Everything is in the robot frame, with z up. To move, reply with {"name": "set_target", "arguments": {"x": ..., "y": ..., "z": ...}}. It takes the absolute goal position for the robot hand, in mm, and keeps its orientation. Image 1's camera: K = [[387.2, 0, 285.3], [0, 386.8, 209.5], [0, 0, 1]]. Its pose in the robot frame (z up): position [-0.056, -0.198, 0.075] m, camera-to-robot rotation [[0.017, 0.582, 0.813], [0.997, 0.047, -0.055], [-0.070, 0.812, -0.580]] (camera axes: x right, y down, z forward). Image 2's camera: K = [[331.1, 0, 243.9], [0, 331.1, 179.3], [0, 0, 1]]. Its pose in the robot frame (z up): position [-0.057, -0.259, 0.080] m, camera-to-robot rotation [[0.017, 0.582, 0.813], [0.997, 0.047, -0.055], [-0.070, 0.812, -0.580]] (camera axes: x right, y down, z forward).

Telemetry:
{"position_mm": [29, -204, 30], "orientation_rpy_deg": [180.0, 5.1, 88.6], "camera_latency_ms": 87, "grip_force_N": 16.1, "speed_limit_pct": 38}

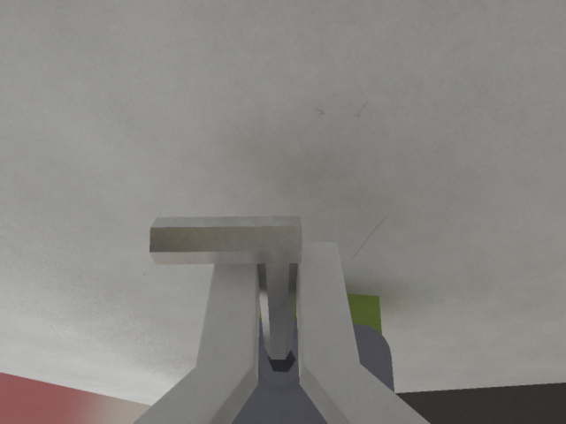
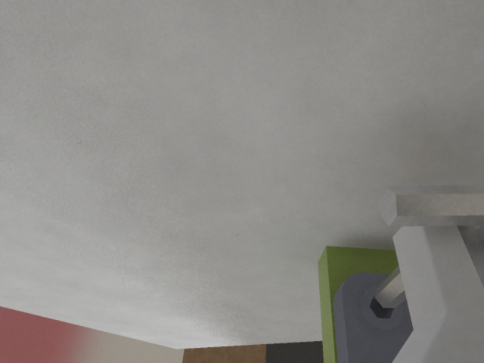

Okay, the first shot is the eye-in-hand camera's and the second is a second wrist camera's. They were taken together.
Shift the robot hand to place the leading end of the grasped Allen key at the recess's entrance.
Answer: {"name": "set_target", "arguments": {"x": 39, "y": -203, "z": 31}}
